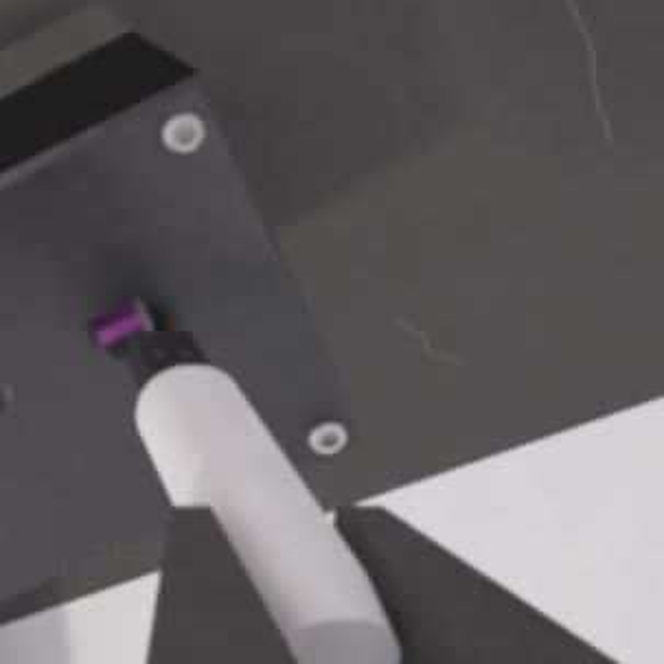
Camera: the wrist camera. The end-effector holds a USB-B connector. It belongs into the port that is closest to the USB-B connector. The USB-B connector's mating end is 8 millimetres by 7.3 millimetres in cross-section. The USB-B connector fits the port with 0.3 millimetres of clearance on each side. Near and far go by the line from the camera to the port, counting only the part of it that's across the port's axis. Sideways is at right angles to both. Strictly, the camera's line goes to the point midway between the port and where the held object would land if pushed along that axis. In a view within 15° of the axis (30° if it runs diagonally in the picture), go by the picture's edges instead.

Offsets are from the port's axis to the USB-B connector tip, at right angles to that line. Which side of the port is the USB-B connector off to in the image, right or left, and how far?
Right, 2.6 mm
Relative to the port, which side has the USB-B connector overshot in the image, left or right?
Right
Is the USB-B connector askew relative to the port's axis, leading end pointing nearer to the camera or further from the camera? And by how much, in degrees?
1 deg nearer
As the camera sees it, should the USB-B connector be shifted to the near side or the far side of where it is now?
the near side
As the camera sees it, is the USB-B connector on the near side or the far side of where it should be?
the far side
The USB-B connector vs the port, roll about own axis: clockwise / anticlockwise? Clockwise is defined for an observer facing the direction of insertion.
Clockwise
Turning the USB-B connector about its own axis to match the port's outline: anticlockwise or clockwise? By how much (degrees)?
29 deg anticlockwise
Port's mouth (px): x=122, y=332
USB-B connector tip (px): x=155, y=353
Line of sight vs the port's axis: 33 deg
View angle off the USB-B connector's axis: 36 deg
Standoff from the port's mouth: 2.3 mm
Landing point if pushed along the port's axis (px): x=150, y=344
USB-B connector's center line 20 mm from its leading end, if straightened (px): x=210, y=447
